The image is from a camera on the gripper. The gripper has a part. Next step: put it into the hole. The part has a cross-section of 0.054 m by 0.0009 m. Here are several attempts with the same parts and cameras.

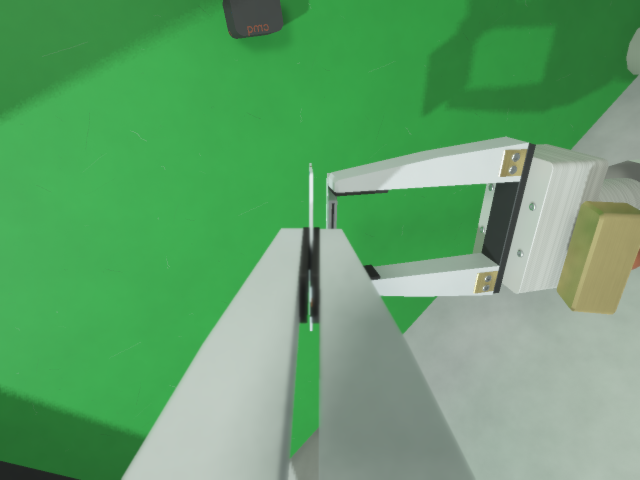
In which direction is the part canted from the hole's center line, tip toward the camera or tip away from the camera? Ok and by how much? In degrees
Away, 11°
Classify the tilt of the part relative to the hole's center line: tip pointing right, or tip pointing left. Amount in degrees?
Left, 2°
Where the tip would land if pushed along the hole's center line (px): (310, 206)

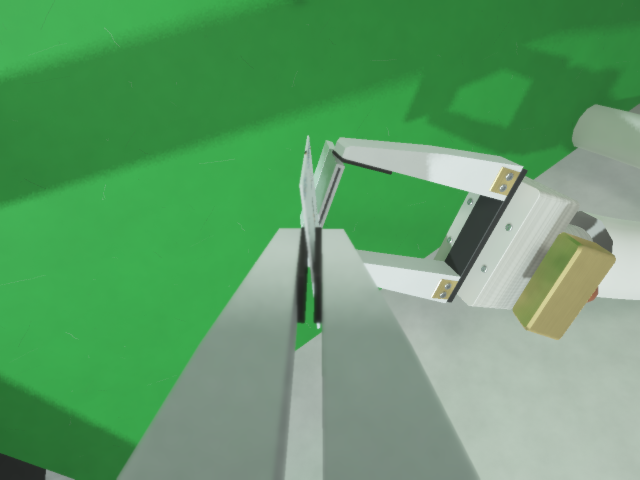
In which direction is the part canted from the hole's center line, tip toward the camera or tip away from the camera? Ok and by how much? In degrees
Away, 2°
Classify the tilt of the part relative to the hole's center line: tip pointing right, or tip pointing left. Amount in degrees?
Right, 4°
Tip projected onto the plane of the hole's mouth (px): (313, 185)

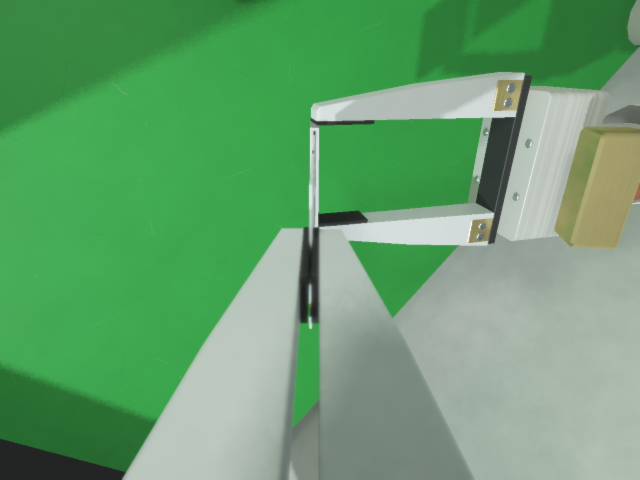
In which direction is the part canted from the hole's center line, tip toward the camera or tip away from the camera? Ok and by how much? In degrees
0°
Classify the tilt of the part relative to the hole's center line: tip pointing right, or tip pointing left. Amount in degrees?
0°
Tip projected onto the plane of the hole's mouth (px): (314, 180)

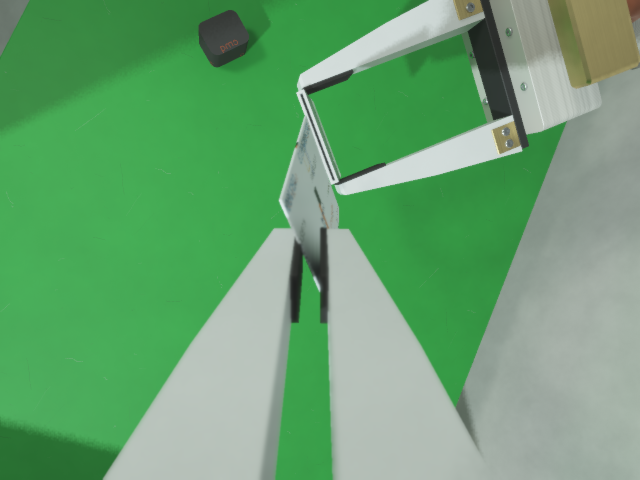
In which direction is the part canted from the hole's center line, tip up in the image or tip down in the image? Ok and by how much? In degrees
Up, 21°
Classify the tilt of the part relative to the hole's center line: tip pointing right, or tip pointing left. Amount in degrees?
Left, 1°
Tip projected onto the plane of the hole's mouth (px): (327, 163)

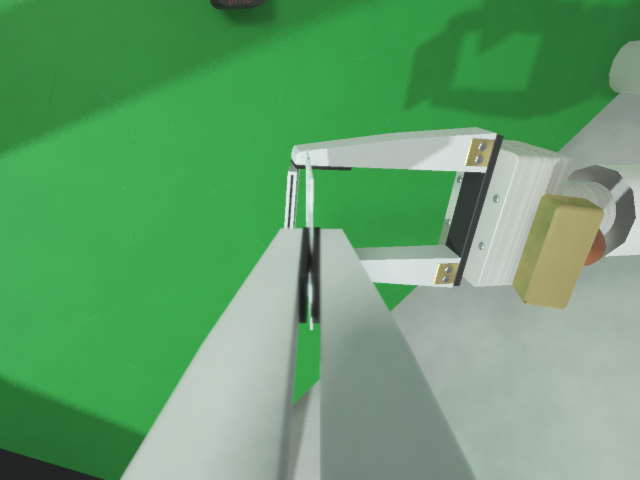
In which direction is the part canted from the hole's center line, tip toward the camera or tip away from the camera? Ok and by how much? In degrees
Away, 6°
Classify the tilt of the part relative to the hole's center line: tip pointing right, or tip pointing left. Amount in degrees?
Left, 2°
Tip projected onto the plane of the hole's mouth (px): (307, 193)

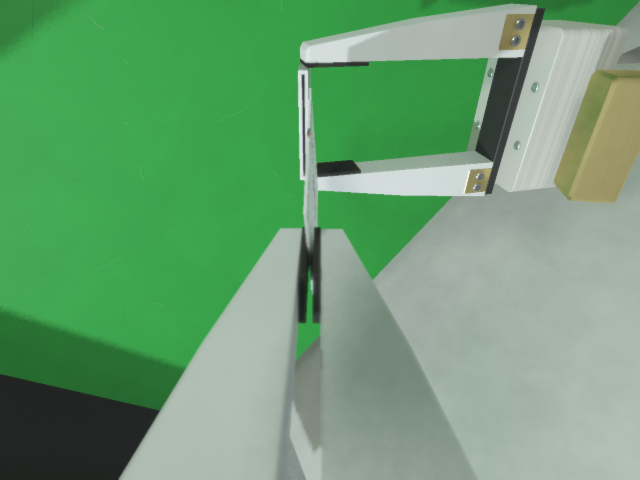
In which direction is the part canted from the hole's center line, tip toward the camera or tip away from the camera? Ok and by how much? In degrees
Toward, 11°
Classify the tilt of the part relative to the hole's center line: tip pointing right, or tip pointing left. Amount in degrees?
Left, 1°
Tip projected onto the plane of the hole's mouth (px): (314, 131)
